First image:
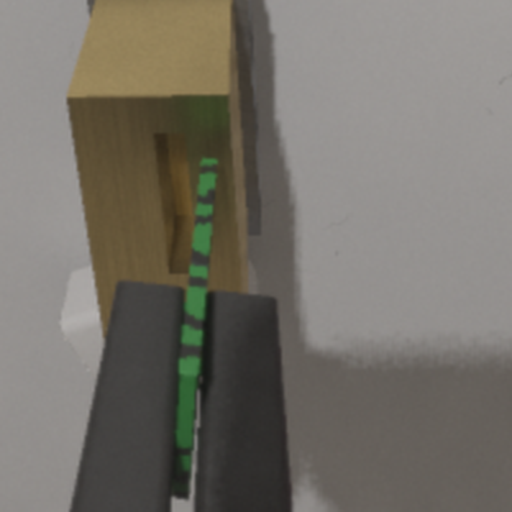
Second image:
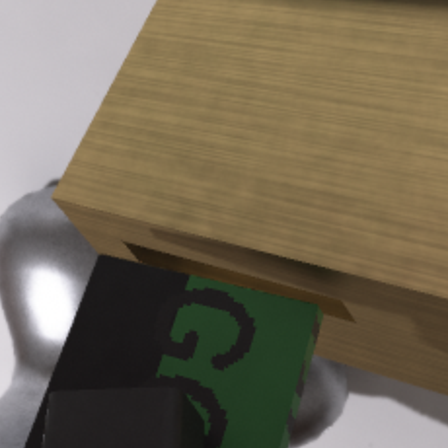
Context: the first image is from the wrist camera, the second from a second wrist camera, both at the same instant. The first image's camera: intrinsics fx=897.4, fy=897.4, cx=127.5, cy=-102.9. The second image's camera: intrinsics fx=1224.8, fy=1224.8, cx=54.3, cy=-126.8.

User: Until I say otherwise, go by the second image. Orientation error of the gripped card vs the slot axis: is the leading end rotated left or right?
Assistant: Left
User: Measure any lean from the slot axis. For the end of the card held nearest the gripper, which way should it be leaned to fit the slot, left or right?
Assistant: left
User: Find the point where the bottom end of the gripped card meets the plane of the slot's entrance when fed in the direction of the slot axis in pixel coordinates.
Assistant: x=216, y=258
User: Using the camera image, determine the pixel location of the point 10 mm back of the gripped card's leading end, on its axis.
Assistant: x=174, y=378
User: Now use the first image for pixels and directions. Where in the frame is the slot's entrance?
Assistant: x=176, y=206
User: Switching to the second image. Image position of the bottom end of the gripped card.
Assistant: x=206, y=281
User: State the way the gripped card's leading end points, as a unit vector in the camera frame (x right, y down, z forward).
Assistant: [0.38, -0.75, 0.54]
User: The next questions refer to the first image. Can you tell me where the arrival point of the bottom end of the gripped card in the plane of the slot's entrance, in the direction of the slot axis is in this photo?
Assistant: x=206, y=206
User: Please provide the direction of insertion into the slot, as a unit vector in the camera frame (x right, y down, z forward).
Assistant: [0.12, -0.39, 0.91]
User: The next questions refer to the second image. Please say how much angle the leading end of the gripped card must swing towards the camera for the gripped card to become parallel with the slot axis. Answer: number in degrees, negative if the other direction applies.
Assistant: 1
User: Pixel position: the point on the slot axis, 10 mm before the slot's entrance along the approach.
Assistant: x=193, y=369
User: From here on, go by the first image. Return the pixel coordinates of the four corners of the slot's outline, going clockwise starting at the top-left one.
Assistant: x=153, y=133, x=184, y=132, x=198, y=274, x=169, y=273
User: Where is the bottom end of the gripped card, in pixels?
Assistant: x=205, y=219
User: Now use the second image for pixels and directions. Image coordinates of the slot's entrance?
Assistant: x=232, y=279
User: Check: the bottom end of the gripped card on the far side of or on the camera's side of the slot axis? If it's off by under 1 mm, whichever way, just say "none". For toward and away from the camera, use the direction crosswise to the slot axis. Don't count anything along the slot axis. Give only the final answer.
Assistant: Camera's side
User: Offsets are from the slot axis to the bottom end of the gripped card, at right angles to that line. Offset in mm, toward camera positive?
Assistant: 4 mm
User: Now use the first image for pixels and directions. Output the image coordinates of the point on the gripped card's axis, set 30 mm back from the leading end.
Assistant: x=185, y=423
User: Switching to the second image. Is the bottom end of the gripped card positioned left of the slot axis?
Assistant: Yes
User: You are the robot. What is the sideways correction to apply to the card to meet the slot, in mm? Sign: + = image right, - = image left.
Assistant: +2 mm
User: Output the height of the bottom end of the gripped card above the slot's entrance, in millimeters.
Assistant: 3 mm
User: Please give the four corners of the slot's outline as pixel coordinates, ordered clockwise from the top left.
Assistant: x=122, y=240, x=341, y=300, x=356, y=323, x=139, y=261
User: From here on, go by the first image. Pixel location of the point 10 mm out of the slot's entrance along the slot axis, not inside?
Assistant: x=171, y=257
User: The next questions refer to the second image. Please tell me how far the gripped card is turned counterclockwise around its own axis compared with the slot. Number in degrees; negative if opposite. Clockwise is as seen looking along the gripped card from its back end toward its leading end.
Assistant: -7
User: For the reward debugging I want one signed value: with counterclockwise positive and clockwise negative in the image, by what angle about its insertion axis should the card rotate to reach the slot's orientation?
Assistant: 7°
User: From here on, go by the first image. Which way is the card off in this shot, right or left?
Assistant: It's off to the right.
